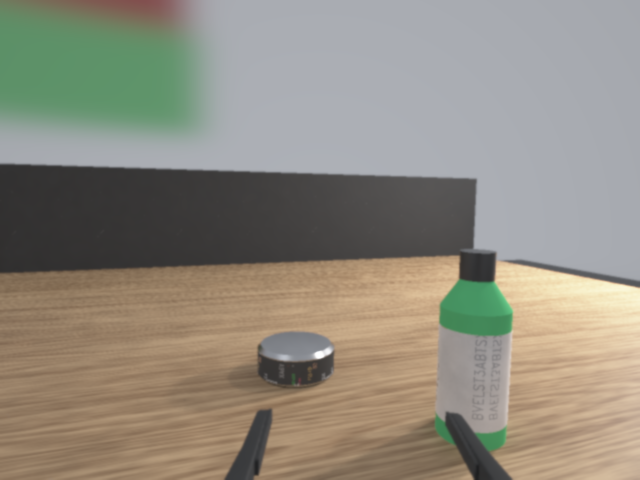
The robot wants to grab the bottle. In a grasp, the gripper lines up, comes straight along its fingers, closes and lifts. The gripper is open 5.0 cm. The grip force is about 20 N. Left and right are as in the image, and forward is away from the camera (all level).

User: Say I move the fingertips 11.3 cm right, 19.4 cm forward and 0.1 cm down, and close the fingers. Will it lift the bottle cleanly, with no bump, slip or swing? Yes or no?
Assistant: No

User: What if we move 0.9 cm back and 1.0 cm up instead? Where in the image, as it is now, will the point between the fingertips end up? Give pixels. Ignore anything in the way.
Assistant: [362, 397]

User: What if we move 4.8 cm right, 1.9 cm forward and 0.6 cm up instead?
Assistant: [496, 371]
